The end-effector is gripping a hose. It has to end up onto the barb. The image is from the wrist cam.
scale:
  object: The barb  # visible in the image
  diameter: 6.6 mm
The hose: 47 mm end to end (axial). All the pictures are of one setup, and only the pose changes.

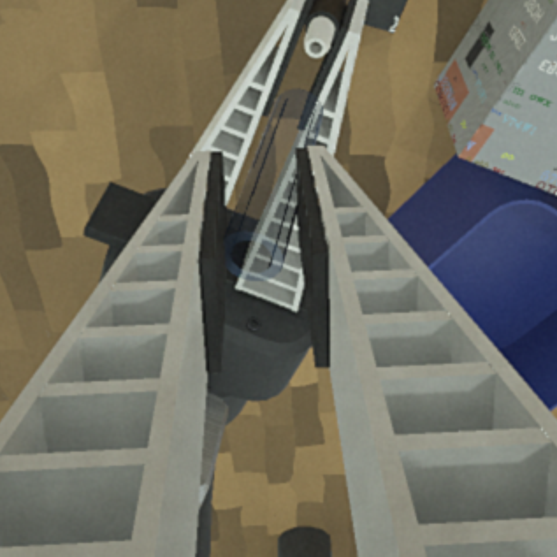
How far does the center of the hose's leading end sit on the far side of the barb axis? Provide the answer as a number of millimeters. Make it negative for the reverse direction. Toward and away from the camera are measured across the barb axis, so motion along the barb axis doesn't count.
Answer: 2.4
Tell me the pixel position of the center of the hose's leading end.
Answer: [298, 109]
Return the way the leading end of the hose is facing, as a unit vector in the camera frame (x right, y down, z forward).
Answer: [0.19, -0.52, 0.84]
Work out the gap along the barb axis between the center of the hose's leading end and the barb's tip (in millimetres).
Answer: 27.8 mm

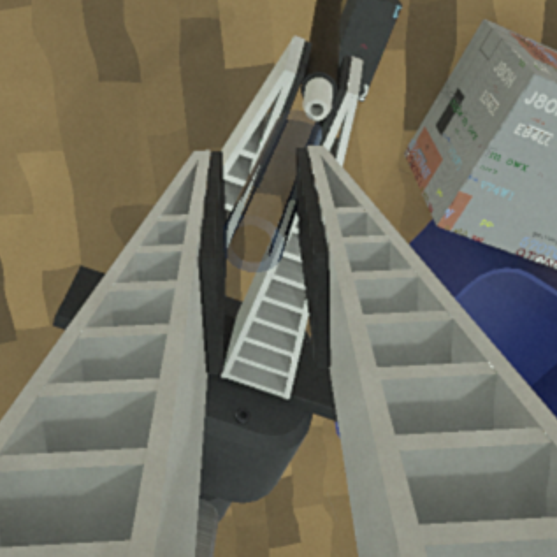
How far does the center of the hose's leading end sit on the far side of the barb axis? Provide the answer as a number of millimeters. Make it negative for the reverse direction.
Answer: 1.3
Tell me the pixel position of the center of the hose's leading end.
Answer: [297, 132]
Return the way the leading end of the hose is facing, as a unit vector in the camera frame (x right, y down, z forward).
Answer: [0.18, -0.36, 0.91]
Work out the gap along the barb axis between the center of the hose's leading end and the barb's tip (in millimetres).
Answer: 11.0 mm

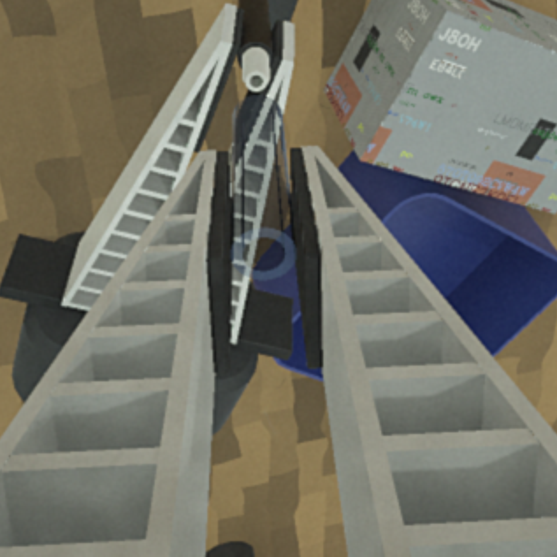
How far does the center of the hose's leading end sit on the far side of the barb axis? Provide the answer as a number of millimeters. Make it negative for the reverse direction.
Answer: 0.0
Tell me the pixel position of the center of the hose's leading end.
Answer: [257, 116]
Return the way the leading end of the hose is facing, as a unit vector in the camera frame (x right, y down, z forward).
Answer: [-0.04, -0.47, 0.88]
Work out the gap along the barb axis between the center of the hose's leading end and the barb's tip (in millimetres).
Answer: 17.1 mm

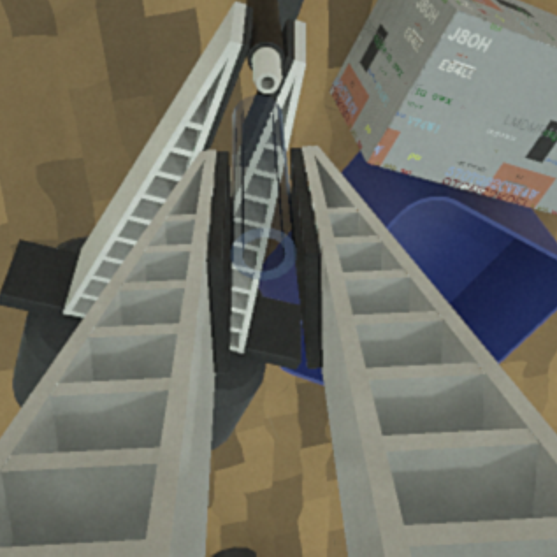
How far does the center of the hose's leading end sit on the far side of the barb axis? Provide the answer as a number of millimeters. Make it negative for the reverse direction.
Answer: 3.0
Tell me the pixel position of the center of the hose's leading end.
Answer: [257, 116]
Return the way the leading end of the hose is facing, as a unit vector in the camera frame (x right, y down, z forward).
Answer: [-0.04, -0.47, 0.88]
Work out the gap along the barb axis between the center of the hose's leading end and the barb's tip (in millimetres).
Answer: 9.8 mm

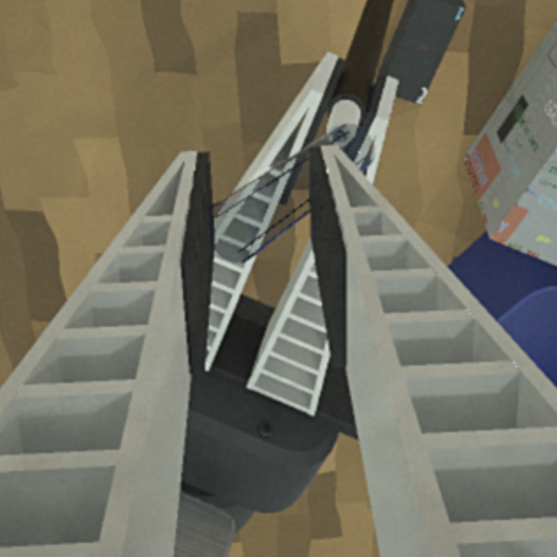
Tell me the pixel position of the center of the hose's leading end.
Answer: [352, 147]
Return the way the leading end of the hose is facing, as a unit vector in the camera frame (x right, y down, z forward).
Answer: [0.50, -0.26, 0.82]
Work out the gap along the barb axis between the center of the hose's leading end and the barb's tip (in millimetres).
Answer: 4.3 mm

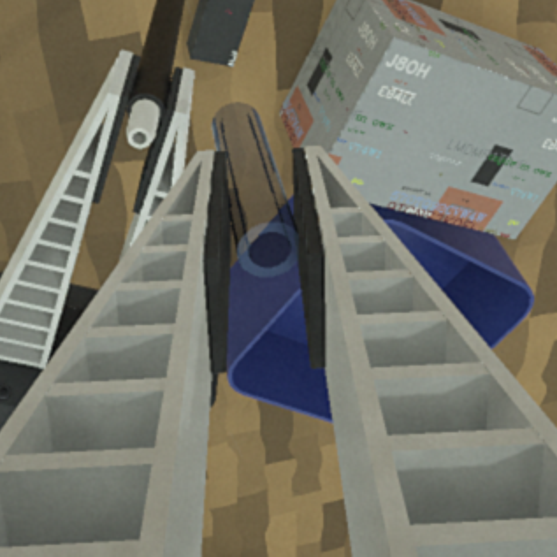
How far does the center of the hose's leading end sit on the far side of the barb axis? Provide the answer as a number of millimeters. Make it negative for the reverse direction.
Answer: -8.9
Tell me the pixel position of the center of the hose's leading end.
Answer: [236, 124]
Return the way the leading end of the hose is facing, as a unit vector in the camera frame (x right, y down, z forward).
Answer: [-0.16, -0.42, 0.89]
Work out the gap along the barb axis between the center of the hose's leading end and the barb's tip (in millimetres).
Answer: 4.4 mm

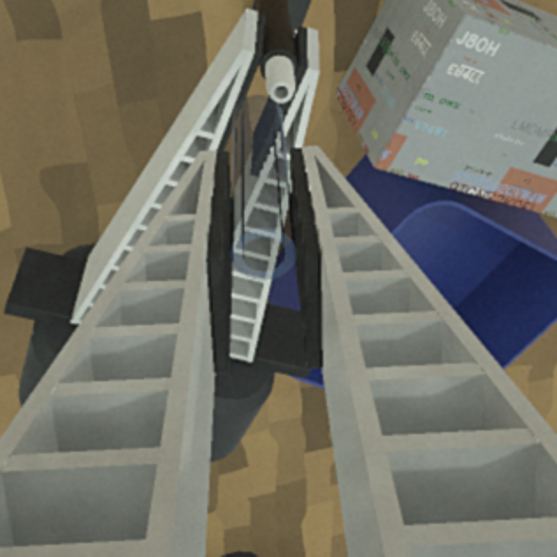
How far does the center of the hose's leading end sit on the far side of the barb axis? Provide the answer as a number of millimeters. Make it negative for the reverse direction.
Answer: 2.2
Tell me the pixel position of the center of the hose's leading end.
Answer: [257, 116]
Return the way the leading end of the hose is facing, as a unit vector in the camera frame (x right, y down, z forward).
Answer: [-0.04, -0.47, 0.88]
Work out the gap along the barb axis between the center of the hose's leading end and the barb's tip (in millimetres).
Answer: 6.2 mm

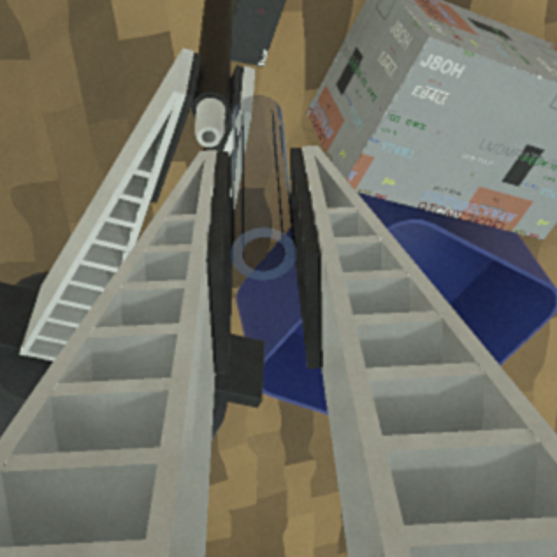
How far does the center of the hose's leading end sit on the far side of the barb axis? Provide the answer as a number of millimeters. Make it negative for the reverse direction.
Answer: -6.7
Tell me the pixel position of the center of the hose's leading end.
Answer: [257, 116]
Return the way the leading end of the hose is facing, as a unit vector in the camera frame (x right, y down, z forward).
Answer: [-0.04, -0.47, 0.88]
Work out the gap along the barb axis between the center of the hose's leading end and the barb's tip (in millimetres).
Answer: 2.4 mm
